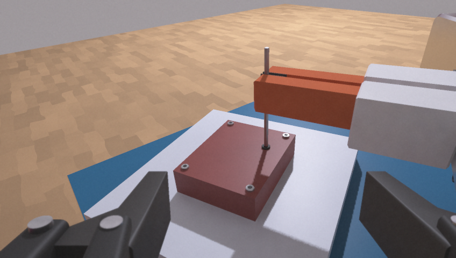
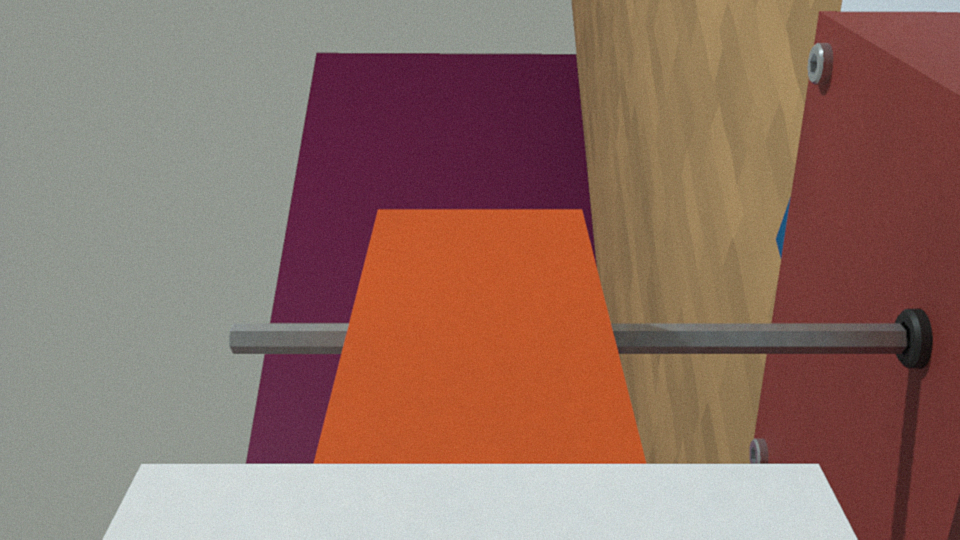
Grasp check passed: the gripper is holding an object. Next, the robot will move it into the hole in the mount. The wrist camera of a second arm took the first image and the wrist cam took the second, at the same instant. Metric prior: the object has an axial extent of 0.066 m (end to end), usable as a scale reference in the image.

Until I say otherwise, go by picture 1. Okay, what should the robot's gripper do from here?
It's lined up and straight, so push it straight in.

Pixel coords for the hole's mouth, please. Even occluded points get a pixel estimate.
(265, 145)

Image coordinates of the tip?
(265, 145)

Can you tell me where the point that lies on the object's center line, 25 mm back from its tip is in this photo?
(266, 113)

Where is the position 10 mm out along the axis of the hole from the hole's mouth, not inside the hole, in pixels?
(266, 133)

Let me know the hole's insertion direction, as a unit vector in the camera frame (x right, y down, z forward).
[0.06, 0.86, 0.51]

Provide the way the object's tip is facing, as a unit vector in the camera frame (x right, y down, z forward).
[0.06, 0.85, 0.52]

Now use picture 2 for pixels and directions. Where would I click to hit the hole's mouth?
(903, 338)

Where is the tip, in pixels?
(902, 338)

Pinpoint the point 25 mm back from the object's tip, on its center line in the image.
(649, 338)

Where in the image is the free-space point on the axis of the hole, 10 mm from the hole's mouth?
(802, 338)

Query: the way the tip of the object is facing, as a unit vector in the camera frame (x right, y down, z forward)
[1.00, 0.00, 0.00]

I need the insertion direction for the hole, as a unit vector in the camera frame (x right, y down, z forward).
[1.00, 0.00, 0.00]

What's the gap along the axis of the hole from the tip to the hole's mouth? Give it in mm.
0.2 mm

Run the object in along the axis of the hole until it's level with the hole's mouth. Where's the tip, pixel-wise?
(903, 338)

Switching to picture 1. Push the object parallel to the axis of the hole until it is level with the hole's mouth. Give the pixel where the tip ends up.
(265, 145)
